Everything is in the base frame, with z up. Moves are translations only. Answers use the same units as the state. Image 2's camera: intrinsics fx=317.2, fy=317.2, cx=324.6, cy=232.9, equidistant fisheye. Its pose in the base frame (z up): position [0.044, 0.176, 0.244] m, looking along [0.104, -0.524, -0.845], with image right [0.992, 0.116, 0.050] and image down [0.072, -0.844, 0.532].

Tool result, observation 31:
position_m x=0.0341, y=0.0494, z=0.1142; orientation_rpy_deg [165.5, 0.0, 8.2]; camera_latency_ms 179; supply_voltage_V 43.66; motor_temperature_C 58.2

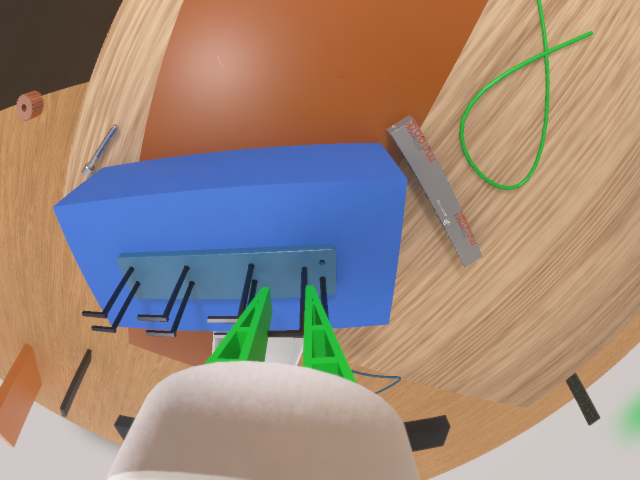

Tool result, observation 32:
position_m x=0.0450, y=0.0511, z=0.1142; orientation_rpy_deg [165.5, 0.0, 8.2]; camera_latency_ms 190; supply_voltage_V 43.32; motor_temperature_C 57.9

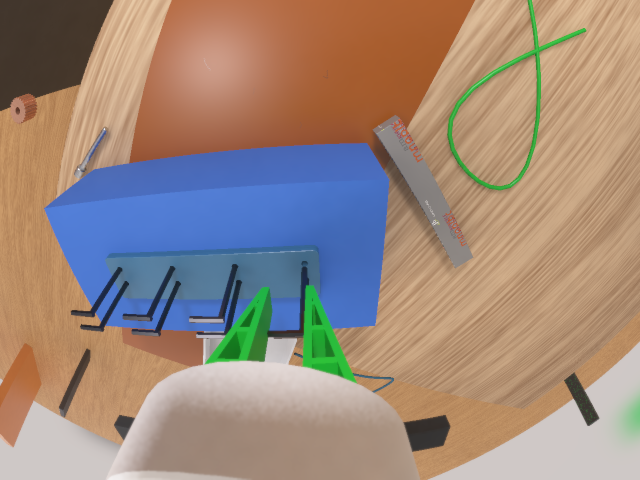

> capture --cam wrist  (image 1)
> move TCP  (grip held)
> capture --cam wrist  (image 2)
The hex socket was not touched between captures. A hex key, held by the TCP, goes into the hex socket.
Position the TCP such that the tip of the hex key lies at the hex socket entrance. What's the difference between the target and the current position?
x=0.0000, y=0.0006, z=-0.0042
